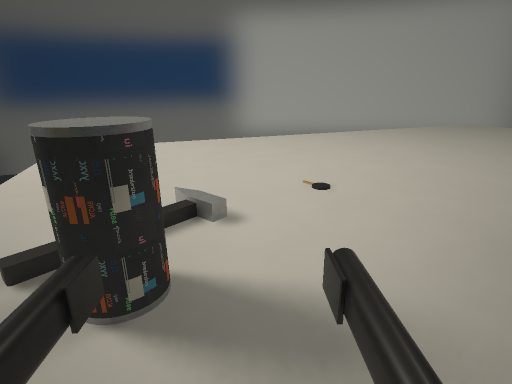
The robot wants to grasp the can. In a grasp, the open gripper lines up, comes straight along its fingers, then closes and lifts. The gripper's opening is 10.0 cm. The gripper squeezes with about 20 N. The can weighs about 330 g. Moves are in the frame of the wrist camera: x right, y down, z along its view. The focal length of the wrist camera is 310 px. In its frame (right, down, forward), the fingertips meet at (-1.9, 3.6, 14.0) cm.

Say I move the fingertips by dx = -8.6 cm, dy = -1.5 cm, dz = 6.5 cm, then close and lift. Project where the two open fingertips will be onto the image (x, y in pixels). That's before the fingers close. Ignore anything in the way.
(20, 225) and (173, 221)

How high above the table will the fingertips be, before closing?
5.6 cm

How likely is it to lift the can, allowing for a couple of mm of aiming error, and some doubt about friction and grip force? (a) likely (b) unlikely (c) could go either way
a

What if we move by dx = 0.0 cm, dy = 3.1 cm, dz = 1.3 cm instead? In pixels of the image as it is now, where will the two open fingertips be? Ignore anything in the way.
(114, 330) and (317, 323)

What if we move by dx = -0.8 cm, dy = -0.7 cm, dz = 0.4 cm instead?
(89, 255) and (304, 249)

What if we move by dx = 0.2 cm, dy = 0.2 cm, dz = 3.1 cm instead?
(134, 263) and (315, 258)

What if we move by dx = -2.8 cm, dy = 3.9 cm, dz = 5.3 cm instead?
(98, 314) and (260, 308)

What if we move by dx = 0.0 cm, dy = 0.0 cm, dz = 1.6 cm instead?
(117, 265) and (316, 260)

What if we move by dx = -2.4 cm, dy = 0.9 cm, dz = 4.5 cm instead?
(100, 269) and (267, 264)

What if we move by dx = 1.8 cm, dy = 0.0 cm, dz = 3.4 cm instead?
(164, 258) and (342, 253)
